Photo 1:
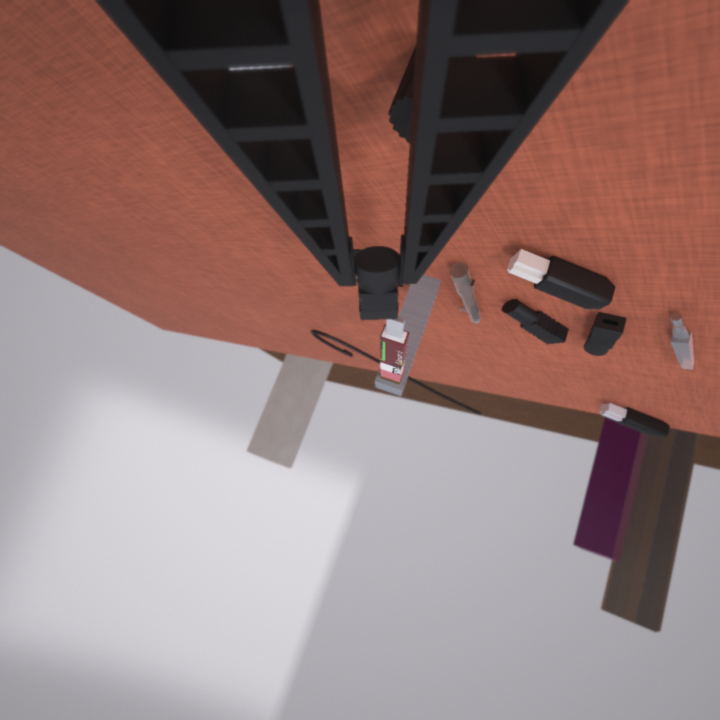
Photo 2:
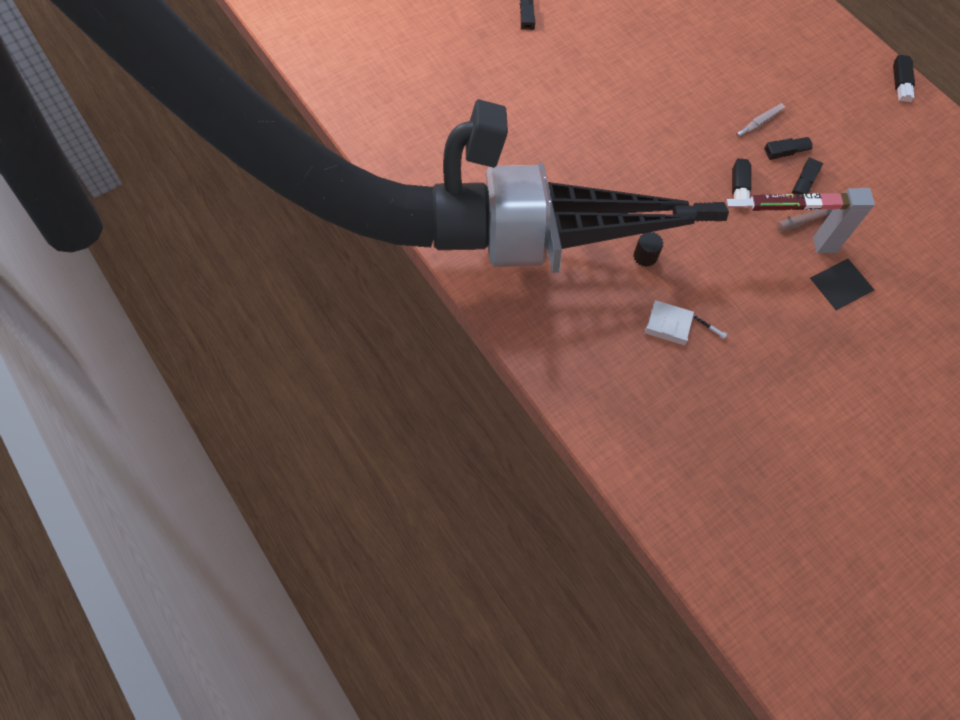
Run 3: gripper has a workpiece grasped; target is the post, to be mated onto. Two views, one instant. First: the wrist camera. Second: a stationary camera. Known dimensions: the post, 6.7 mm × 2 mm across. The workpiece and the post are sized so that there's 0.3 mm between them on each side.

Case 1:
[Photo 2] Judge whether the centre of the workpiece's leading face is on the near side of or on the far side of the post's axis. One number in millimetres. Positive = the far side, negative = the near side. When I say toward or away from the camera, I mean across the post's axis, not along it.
-3
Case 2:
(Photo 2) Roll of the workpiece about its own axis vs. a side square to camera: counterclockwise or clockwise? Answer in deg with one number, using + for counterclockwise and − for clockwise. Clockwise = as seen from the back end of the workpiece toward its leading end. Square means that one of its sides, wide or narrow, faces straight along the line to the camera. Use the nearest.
-34
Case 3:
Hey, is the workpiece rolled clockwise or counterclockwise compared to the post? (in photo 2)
counterclockwise
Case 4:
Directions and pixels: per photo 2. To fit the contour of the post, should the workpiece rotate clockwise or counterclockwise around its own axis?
clockwise
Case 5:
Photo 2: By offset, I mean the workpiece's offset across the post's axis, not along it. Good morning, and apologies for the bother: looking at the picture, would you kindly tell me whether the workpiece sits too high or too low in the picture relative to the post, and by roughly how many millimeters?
Too low, by 6 mm
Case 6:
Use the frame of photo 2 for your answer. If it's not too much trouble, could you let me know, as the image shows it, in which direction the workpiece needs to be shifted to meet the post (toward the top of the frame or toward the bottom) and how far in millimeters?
Toward the top of the frame, 6 mm
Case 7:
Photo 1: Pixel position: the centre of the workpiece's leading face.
[378, 308]
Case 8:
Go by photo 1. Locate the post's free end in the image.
[395, 318]
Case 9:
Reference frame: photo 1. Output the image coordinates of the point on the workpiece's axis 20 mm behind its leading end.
[378, 287]
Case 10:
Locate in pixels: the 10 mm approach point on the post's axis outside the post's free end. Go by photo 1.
[396, 308]
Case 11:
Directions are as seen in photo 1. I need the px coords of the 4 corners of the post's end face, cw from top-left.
[388, 313], [404, 318], [403, 323], [386, 317]
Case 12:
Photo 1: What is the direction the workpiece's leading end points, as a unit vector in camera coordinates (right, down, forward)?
[0.04, 0.26, 0.96]
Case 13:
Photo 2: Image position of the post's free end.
[727, 203]
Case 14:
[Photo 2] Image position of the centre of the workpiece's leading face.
[725, 211]
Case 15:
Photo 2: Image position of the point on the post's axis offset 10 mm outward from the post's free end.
[714, 203]
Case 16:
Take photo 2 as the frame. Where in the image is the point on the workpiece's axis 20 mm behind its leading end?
[700, 211]
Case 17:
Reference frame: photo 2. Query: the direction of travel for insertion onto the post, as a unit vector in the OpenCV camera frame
[1.00, -0.03, 0.05]
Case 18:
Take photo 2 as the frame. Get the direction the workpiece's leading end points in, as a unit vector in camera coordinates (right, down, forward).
[1.00, -0.03, 0.05]
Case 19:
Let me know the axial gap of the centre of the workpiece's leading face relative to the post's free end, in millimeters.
2
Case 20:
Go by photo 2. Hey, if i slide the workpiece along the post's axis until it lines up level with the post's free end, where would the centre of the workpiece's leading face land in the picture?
[728, 211]
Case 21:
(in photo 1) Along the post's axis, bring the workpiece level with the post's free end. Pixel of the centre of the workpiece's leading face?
[378, 310]
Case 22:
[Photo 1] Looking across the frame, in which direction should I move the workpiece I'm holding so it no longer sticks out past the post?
To the right.
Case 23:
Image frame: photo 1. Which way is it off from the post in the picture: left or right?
Left
